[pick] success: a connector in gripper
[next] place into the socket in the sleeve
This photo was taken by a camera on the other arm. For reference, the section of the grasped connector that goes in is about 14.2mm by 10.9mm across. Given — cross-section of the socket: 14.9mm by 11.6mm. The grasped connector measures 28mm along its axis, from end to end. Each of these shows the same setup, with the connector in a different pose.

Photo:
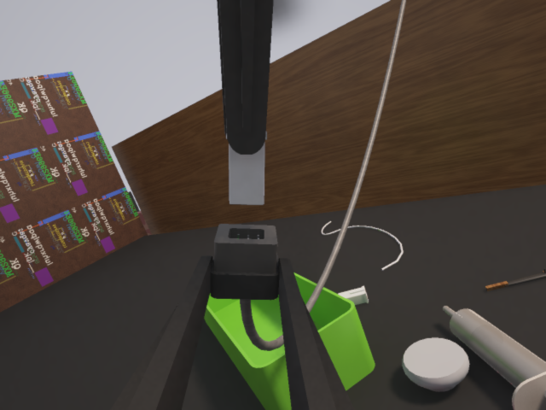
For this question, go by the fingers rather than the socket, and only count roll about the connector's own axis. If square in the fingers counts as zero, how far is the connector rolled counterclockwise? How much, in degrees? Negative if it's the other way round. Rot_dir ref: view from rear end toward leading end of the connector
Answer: -8
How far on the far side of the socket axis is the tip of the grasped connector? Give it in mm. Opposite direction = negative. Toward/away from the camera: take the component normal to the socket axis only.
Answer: +4.2
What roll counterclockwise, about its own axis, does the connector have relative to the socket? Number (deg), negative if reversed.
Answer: 0
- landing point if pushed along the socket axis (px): [246, 229]

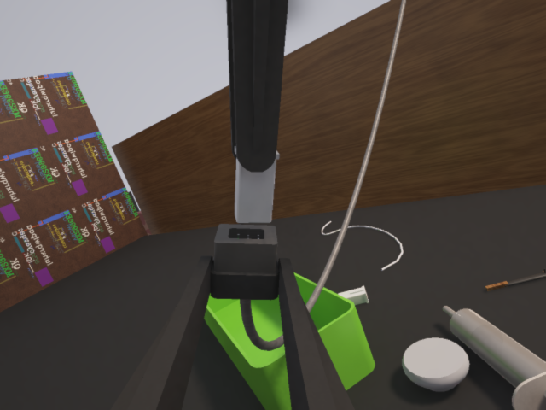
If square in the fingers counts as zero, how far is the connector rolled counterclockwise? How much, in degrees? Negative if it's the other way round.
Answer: 0
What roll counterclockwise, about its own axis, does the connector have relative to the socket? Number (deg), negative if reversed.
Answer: +9
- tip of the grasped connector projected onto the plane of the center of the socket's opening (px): [251, 233]

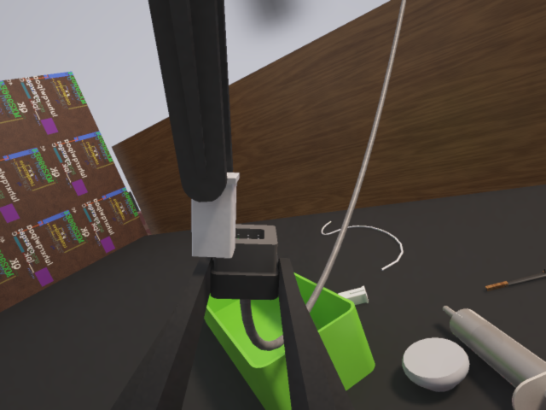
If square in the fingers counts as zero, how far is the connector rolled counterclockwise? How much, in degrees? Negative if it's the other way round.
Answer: 0
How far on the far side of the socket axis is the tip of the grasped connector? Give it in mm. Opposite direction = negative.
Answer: -20.0
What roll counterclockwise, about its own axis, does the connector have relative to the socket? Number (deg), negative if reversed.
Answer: -3
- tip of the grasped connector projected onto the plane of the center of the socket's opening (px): [214, 253]

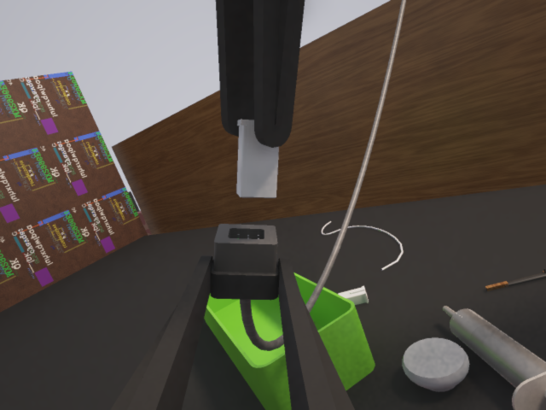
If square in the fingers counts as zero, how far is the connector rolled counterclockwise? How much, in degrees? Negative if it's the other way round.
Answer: -31
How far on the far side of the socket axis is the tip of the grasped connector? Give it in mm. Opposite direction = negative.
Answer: -5.0
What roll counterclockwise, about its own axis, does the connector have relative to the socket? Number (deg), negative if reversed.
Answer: +10
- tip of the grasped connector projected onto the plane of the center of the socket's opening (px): [254, 238]

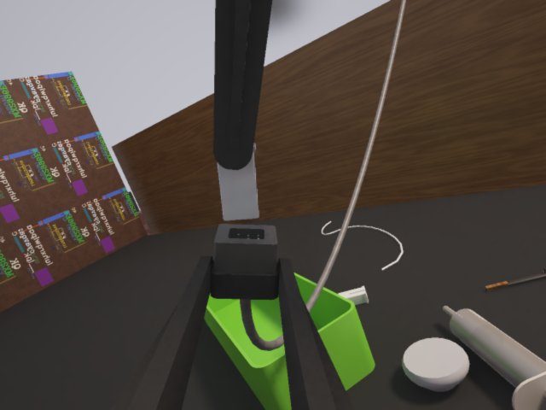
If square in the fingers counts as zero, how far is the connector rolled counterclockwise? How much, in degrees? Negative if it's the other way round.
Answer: 0
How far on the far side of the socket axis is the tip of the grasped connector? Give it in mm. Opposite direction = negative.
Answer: -0.2
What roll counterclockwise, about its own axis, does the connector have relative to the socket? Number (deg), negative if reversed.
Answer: 0
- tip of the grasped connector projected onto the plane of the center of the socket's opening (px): [241, 233]

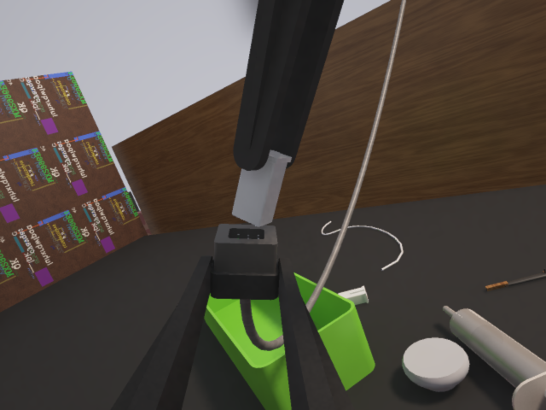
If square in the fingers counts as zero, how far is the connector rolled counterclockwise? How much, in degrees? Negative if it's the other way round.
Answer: +9
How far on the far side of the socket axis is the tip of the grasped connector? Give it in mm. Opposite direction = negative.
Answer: +0.1
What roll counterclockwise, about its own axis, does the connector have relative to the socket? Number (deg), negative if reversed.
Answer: -33
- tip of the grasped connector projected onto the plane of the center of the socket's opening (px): [251, 233]

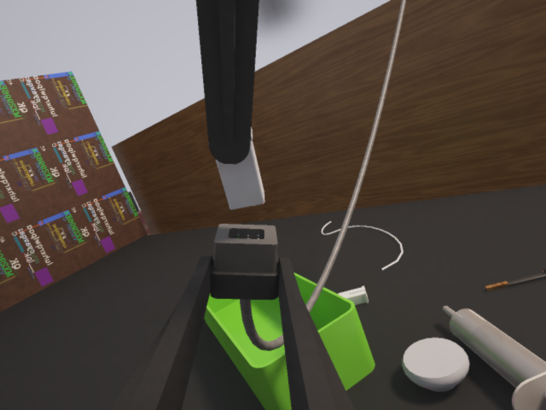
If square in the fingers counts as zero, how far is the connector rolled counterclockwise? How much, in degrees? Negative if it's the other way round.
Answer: +2
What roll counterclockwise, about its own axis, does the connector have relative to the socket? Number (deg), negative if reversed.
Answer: 0
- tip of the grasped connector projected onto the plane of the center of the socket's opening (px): [246, 233]

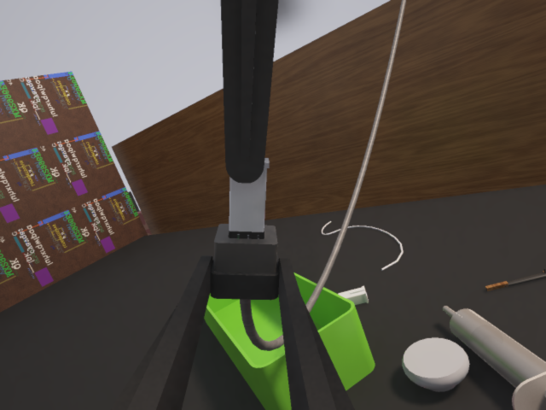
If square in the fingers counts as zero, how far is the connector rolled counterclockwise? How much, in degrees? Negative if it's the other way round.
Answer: 0
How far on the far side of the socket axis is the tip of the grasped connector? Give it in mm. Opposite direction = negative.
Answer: 0.0
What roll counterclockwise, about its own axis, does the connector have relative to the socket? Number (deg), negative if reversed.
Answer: 0
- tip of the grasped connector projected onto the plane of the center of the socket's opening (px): [246, 233]
